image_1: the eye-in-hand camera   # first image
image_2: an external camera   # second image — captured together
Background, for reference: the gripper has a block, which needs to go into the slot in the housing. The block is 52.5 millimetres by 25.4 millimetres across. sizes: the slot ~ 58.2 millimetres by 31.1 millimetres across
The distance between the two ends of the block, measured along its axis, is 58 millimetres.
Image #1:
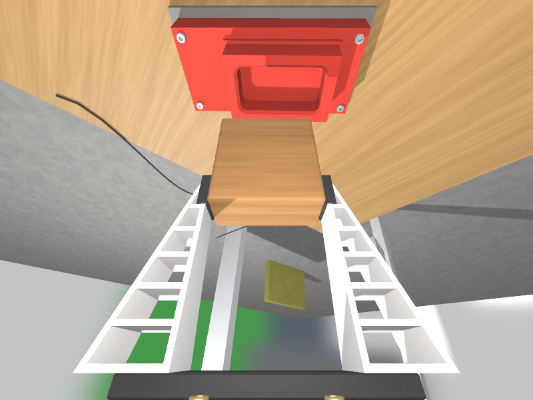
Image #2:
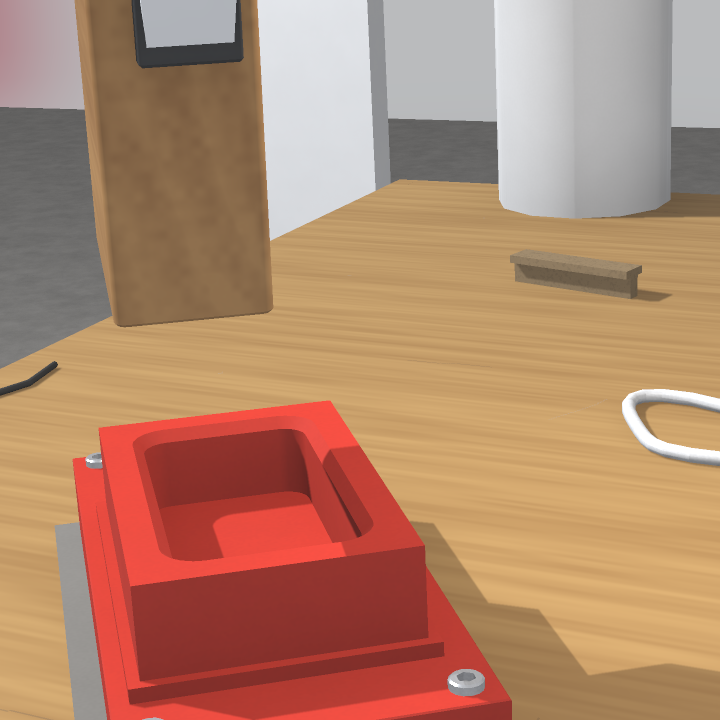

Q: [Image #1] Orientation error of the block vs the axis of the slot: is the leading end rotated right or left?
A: Left
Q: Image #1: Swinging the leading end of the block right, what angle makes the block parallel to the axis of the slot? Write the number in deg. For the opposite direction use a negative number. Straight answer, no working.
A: 3
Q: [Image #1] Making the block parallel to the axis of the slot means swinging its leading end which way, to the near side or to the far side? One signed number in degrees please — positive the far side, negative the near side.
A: 0
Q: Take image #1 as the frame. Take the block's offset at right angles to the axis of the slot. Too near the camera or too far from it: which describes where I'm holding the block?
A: Too far from it.
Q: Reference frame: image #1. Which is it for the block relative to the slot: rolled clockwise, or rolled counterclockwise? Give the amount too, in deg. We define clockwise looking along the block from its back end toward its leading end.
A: Clockwise, 1°
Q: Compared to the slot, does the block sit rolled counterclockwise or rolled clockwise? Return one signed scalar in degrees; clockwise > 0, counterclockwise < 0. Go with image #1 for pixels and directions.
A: 1
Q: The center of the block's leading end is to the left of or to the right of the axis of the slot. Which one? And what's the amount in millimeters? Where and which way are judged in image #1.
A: Left, 7 mm
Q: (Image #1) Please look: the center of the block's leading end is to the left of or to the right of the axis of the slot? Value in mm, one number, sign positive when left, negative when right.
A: 7
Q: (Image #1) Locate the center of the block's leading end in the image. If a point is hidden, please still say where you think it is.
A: (266, 135)
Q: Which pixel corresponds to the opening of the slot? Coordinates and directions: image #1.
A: (280, 92)
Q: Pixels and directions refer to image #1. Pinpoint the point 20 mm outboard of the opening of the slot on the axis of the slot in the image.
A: (279, 109)
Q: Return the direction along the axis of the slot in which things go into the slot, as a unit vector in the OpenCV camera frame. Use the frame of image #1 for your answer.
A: [0.06, -0.82, 0.58]
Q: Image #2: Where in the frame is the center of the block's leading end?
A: (178, 272)
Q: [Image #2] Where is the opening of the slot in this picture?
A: (244, 480)
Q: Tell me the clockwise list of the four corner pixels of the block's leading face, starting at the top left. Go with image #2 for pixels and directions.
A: (99, 238), (229, 226), (271, 313), (117, 328)
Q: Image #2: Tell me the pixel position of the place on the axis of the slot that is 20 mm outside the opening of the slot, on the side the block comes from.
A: (236, 372)
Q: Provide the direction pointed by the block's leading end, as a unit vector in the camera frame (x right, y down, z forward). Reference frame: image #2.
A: [0.03, 0.93, 0.36]
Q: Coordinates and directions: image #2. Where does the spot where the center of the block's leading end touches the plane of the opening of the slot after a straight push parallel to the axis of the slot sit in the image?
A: (195, 470)
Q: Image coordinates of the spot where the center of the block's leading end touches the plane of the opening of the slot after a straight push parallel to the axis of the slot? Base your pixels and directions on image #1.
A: (269, 102)
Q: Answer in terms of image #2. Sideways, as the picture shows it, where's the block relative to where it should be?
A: Too far left
